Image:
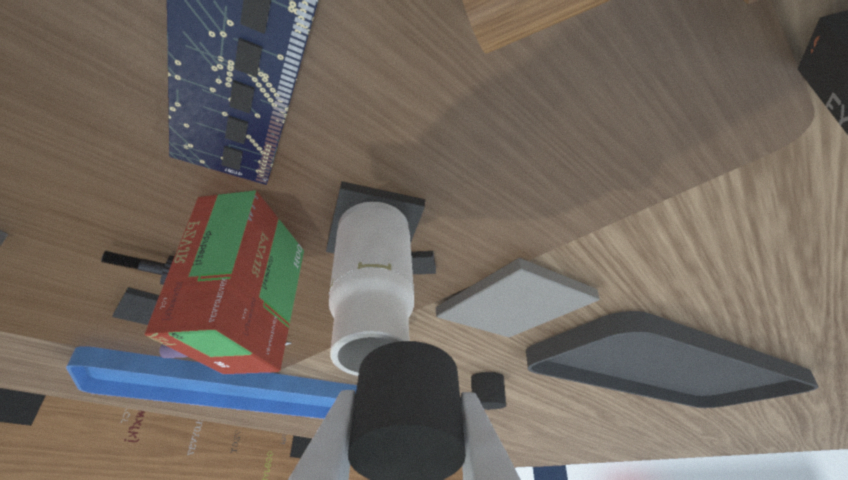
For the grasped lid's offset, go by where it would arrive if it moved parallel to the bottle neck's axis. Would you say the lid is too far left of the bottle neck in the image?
No

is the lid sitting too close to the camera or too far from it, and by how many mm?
too far from the camera, 1.4 mm

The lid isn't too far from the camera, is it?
Yes, it is.

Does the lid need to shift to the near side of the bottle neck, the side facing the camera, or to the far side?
near

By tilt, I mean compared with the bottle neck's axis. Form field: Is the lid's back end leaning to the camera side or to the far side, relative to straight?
The back end leans 6° to the camera side.

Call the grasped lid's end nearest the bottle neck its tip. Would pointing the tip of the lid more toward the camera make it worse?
No

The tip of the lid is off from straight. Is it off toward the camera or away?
away

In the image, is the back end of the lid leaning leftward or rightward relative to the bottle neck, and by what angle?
Leftward, 4°

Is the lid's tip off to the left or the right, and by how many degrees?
The right, 4°
